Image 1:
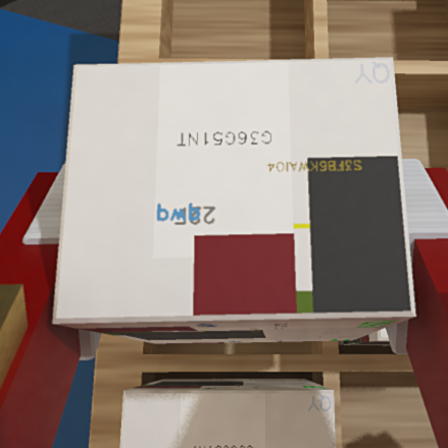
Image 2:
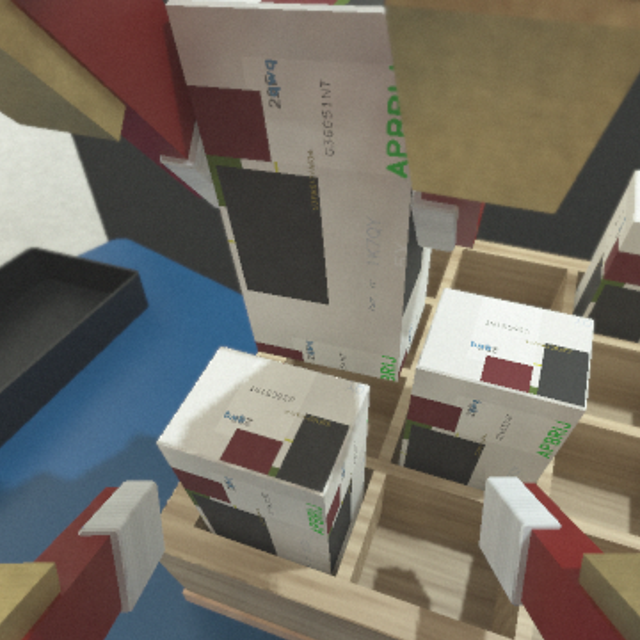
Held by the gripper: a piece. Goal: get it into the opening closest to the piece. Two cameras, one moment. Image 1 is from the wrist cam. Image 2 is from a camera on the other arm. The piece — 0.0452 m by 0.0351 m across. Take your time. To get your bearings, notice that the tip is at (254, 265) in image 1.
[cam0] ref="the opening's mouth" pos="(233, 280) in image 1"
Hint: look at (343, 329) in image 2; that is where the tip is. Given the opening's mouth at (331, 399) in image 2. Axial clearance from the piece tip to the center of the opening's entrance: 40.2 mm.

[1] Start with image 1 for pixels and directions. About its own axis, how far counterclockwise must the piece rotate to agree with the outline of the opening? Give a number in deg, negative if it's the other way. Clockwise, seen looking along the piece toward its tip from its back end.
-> -1.0

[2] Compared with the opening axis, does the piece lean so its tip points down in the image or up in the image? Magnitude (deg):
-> down, 0.8 deg

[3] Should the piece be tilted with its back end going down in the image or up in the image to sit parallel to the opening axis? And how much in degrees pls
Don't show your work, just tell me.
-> down, 0.8 deg

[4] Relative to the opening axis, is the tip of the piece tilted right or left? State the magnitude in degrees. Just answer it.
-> right, 2.6 deg

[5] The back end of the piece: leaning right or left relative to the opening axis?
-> left

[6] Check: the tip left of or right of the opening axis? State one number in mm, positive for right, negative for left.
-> 5.4

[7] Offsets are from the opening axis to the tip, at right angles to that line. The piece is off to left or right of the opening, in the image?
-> Right
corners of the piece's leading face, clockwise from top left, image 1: (165, 198), (341, 194), (349, 337), (160, 341)
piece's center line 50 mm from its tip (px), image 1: (245, 228)
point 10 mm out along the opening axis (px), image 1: (233, 277)
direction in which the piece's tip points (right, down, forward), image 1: [0.02, 0.36, 0.93]
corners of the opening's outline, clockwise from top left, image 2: (292, 348), (407, 377), (378, 459), (251, 421)
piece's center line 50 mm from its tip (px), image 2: (334, 174)
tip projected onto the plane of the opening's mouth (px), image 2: (344, 403)
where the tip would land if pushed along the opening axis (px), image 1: (252, 281)
